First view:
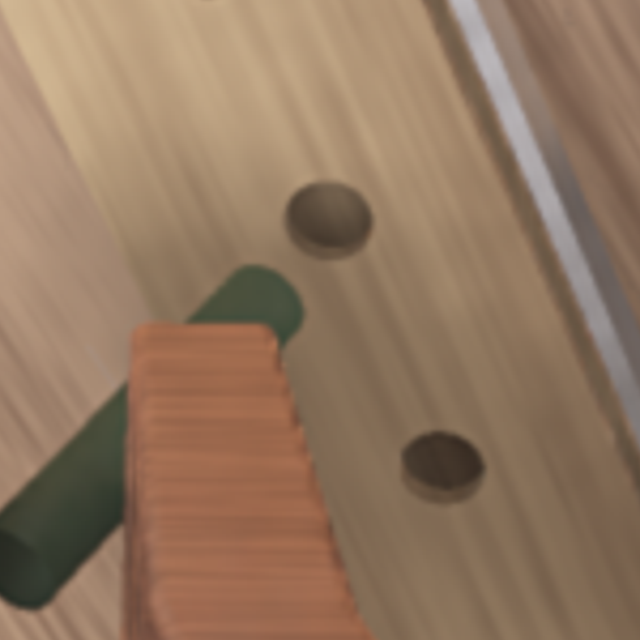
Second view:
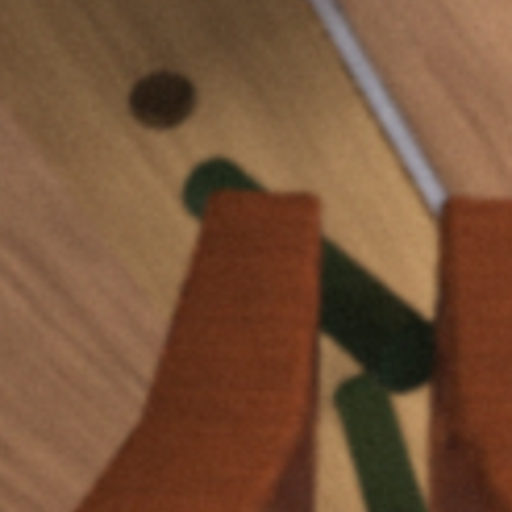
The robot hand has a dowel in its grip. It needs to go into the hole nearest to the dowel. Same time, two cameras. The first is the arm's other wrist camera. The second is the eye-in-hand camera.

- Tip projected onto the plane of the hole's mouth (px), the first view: (291, 215)
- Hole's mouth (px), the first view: (328, 220)
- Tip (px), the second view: (212, 188)
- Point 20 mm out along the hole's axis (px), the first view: (290, 362)
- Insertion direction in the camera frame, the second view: [-0.14, -0.56, 0.81]
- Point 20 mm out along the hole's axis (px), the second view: (192, 244)
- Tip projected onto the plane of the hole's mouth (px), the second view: (191, 99)
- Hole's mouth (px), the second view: (162, 101)
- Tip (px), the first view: (265, 302)
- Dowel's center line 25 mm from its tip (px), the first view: (48, 530)
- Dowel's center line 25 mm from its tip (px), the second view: (382, 332)
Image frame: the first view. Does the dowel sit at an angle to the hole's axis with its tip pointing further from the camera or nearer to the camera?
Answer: Nearer
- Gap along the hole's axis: 13.0 mm
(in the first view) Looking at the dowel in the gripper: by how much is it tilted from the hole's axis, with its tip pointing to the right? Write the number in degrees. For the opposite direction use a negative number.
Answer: 18
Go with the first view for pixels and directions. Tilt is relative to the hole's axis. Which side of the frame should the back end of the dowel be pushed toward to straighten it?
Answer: Right
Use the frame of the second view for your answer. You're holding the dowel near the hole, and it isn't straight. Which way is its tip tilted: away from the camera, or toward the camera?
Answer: away
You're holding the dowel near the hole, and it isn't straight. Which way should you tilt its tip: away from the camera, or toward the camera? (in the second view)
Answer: toward
